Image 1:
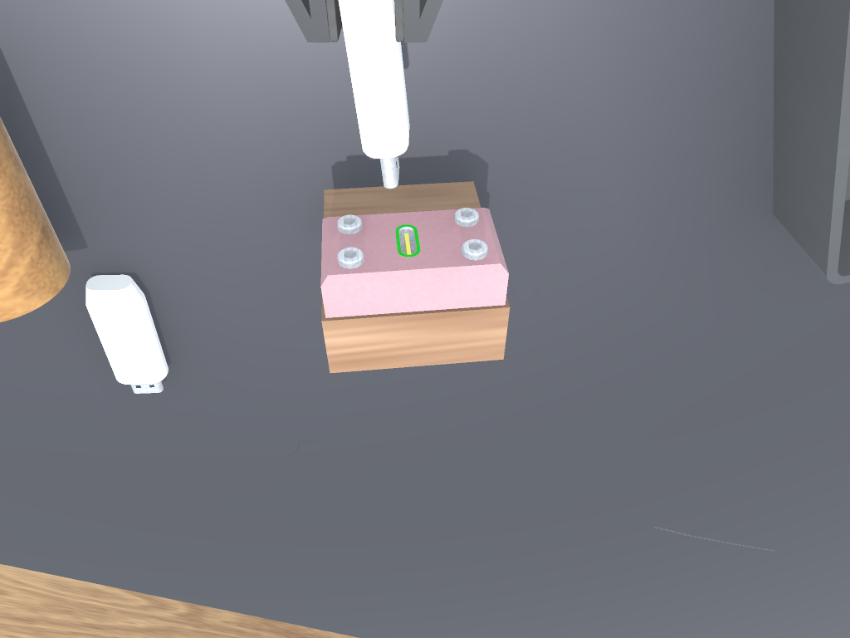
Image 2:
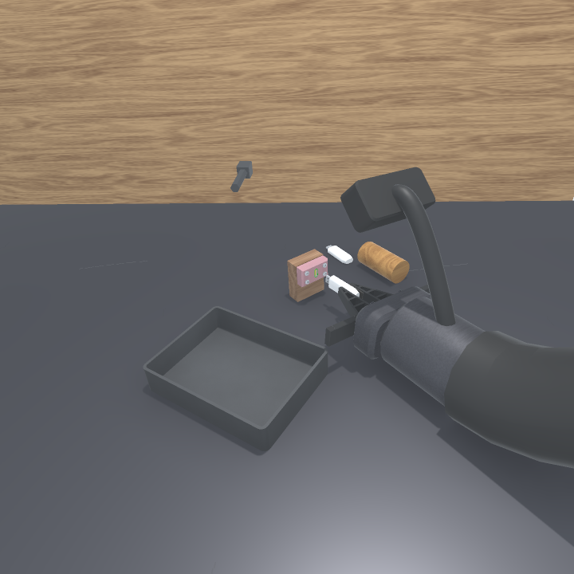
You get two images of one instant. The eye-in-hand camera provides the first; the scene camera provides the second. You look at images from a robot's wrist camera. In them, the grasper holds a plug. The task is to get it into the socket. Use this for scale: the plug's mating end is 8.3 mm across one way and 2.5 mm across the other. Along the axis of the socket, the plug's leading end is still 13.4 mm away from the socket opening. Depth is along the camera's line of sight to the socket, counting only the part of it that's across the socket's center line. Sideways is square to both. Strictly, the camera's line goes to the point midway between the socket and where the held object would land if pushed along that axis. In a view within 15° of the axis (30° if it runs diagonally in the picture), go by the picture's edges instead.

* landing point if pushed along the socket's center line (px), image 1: (394, 239)
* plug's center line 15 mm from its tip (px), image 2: (337, 285)
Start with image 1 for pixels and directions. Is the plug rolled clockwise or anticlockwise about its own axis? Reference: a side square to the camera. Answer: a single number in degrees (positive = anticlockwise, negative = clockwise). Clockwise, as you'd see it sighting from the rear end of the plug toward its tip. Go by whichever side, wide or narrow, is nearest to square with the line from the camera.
-6
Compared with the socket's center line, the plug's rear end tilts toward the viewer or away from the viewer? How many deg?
away, 2°
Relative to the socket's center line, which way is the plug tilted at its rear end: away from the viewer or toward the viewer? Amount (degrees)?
away, 2°
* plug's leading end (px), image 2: (326, 278)
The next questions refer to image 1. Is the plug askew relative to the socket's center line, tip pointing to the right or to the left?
right
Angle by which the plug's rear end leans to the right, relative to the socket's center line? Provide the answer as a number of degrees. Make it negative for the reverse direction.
-5
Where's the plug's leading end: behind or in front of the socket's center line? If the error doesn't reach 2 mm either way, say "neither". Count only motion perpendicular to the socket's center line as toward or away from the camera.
neither
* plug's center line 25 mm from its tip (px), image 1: (371, 26)
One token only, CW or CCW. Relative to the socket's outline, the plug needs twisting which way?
CCW
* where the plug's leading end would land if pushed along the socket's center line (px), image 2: (318, 272)
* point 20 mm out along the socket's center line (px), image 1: (405, 143)
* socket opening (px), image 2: (316, 272)
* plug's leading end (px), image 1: (391, 177)
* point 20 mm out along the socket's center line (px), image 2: (328, 281)
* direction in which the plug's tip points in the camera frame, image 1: [0.08, 0.74, 0.66]
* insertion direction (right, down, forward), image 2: [-0.58, -0.44, 0.68]
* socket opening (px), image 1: (407, 240)
